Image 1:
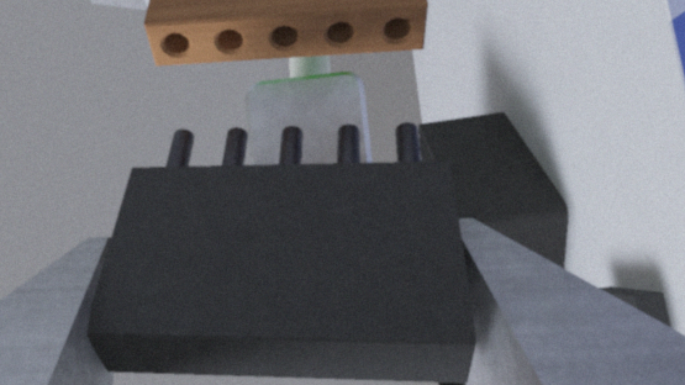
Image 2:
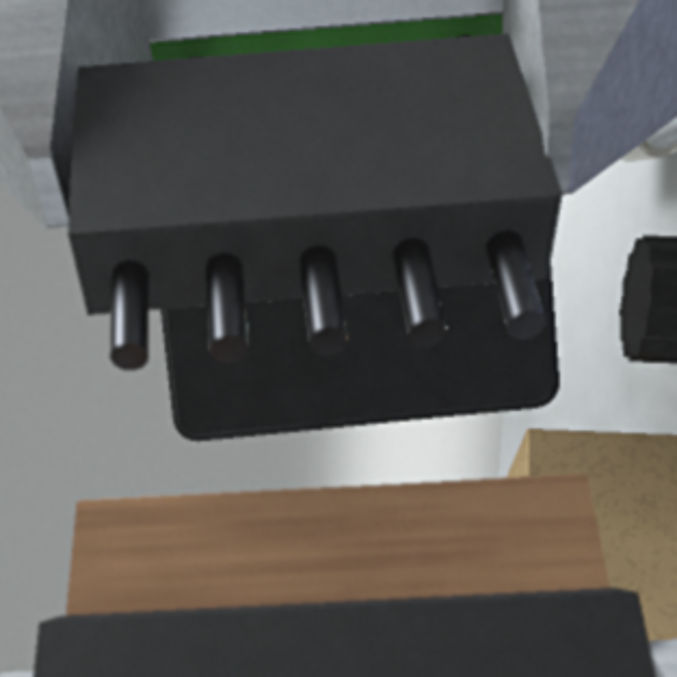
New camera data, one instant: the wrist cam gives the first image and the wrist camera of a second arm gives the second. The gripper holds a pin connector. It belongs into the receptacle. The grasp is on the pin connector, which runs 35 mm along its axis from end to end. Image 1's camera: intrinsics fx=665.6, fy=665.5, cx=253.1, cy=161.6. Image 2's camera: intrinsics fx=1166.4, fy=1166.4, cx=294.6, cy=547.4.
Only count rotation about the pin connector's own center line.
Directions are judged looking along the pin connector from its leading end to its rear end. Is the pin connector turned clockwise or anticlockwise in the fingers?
clockwise
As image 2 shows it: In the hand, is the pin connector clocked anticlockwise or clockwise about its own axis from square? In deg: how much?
clockwise, 4 degrees
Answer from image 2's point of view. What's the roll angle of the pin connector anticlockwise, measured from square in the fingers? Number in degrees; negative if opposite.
-4
